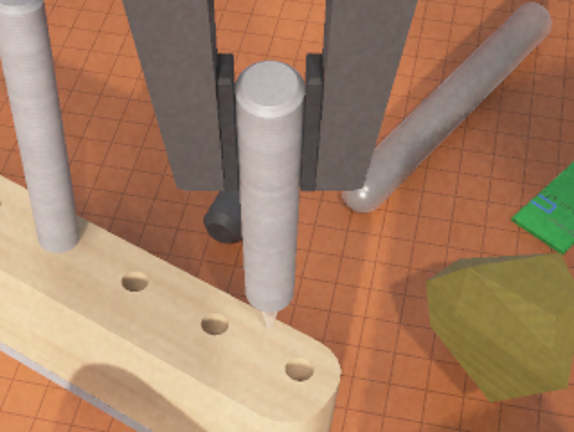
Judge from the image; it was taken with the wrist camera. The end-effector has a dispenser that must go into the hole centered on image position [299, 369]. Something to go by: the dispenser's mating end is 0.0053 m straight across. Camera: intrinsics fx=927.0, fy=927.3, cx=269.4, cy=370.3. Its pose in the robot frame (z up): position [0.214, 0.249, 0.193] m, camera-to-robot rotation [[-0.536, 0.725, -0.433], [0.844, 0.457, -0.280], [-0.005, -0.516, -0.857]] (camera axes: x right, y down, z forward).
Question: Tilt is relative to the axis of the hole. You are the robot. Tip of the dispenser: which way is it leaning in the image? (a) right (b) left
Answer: a
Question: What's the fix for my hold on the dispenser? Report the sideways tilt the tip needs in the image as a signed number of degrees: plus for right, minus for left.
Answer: -2°
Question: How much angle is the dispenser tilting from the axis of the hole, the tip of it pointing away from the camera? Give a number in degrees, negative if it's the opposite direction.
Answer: 15
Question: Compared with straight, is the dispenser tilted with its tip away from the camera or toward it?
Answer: It's tilted with its tip away from the camera.
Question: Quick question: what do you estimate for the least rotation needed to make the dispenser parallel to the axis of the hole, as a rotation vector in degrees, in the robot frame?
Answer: [5, -14, 1]
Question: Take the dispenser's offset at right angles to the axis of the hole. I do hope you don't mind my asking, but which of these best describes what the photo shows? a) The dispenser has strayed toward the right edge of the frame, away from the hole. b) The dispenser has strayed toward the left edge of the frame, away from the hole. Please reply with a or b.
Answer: b
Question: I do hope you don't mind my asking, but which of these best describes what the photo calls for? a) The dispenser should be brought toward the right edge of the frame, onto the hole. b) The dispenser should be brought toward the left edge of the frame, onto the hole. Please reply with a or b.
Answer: a
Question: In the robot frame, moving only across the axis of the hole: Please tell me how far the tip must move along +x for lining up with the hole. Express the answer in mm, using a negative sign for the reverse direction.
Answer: 3
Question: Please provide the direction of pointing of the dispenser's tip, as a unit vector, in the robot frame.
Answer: [-0.13, -0.09, -0.99]
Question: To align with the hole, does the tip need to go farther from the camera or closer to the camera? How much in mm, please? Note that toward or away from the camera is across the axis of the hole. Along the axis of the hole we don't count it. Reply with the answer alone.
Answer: closer, 6 mm
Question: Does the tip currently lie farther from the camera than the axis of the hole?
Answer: yes
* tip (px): (269, 326)
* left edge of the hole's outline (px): (285, 368)
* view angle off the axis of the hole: 37°
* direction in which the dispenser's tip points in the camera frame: [0.00, 0.37, 0.93]
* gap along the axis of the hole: 5 mm
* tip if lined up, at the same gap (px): (301, 355)
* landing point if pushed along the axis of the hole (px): (268, 341)
